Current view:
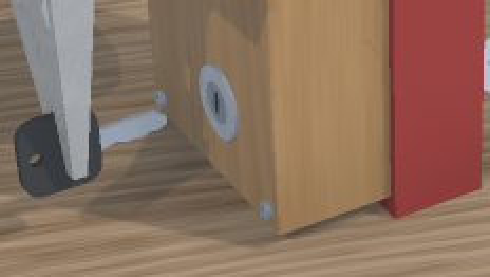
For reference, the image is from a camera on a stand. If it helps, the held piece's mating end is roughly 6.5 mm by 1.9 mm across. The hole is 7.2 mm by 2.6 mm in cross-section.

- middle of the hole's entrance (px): (216, 102)
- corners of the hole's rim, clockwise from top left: (213, 89), (217, 94), (219, 115), (215, 111)
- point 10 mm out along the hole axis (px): (184, 112)
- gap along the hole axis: 15.8 mm
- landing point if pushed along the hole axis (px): (216, 102)
